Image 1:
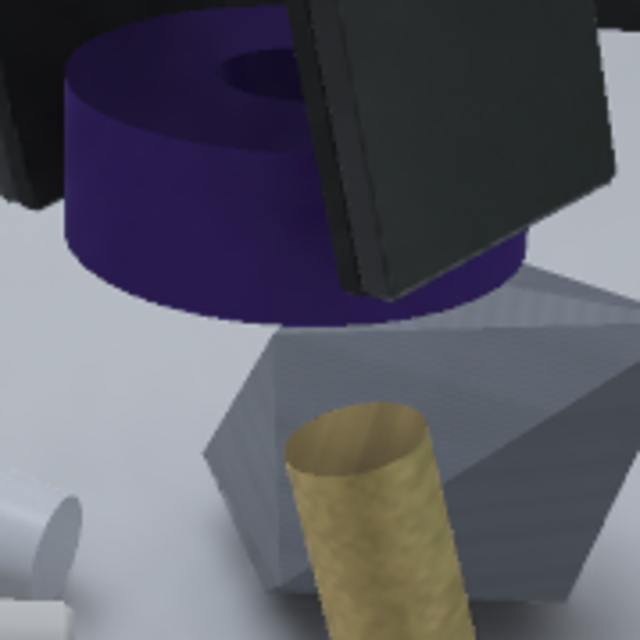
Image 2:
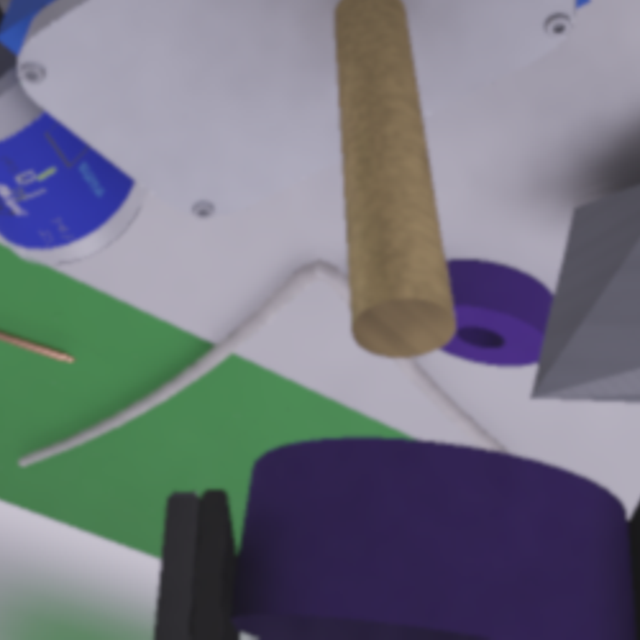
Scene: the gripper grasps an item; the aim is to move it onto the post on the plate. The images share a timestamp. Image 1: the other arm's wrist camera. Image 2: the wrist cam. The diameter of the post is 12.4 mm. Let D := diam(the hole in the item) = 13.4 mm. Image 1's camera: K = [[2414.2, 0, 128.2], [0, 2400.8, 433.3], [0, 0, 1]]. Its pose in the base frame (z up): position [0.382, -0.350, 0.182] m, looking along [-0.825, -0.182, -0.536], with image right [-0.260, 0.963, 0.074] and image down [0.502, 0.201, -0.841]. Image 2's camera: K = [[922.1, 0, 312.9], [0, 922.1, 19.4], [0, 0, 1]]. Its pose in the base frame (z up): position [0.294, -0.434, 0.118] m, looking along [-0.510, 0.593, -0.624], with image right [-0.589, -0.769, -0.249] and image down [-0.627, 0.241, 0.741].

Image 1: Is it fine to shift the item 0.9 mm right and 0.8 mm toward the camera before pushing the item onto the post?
No. Swing the item's tail end 15.0° left, pivoting on its leading end. Then make that move, and slide it straight on.
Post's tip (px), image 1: (355, 438)
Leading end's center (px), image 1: (294, 235)
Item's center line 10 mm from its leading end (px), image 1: (299, 118)
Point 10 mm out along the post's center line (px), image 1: (330, 335)
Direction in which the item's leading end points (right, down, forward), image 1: [-0.01, 0.89, 0.45]
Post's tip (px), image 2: (403, 329)
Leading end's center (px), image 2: (433, 493)
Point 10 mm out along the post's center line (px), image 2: (412, 409)
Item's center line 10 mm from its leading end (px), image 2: (428, 607)
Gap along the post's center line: 19.1 mm
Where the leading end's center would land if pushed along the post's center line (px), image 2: (414, 328)
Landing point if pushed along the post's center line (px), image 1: (343, 436)
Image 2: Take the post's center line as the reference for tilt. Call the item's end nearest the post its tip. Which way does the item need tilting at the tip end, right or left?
Left
